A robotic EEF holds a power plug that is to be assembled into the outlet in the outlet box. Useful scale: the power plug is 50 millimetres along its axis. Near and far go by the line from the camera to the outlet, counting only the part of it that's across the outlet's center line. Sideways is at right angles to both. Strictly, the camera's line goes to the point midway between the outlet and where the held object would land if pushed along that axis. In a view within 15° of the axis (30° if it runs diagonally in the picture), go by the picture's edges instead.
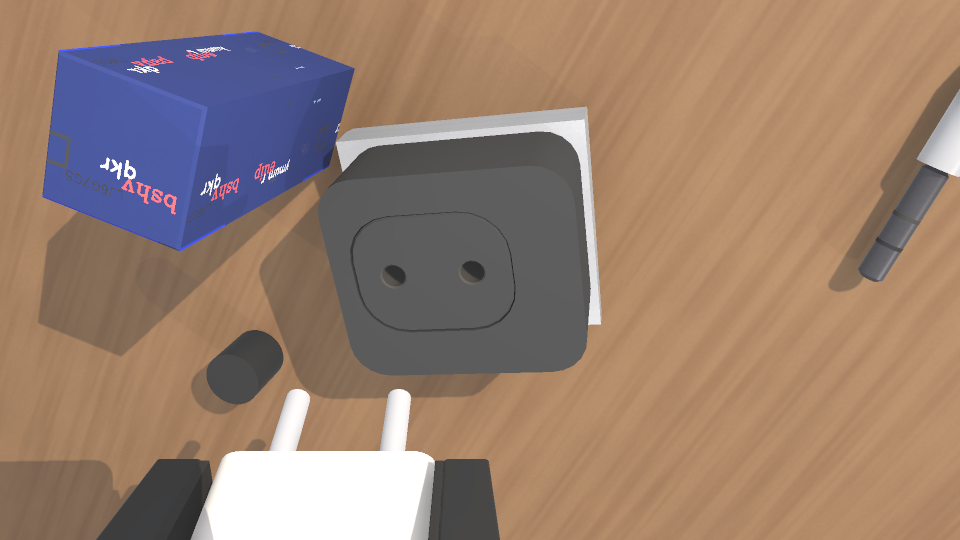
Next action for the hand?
Swing the power plug's tail end 10.4° to the left, pivoting on its tip. Twist it 8.4° anticlockwise, as seen from its tail end. Shift the power plug 4.2 mm to the right and 7.2 mm nearer to the camera. Then slide it straight in.
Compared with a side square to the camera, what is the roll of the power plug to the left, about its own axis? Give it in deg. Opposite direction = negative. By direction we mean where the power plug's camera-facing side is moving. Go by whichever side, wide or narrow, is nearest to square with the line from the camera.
+14.3
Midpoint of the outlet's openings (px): x=432, y=274
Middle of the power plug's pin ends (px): x=349, y=396
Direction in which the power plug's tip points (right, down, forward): [0.00, -0.53, 0.85]
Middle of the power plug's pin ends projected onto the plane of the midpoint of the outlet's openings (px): x=404, y=290
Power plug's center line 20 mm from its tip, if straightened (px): x=311, y=468
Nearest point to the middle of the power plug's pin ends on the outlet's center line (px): x=383, y=379
